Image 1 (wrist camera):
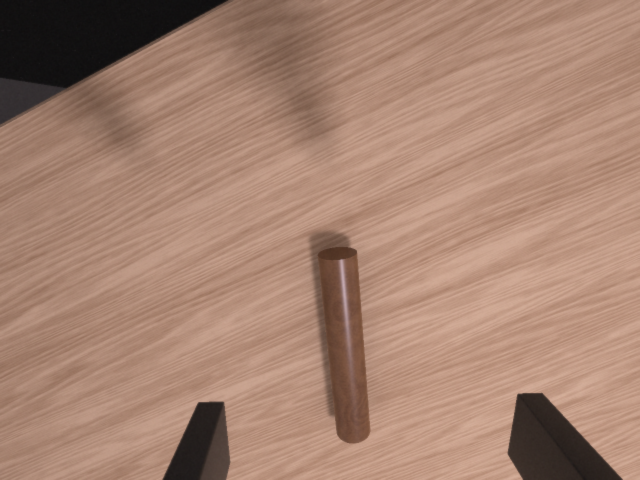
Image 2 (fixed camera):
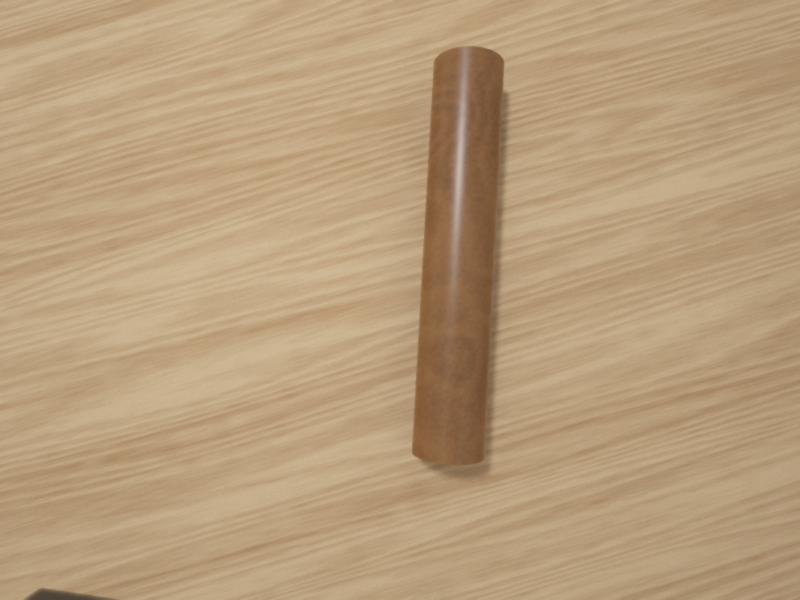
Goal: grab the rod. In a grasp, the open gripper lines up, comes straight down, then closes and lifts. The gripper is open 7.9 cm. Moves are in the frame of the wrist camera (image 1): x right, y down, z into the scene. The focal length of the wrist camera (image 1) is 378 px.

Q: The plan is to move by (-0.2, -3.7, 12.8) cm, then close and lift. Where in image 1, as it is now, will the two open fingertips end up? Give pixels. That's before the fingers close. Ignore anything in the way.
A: (275, 266) and (404, 263)

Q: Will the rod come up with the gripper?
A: Yes.
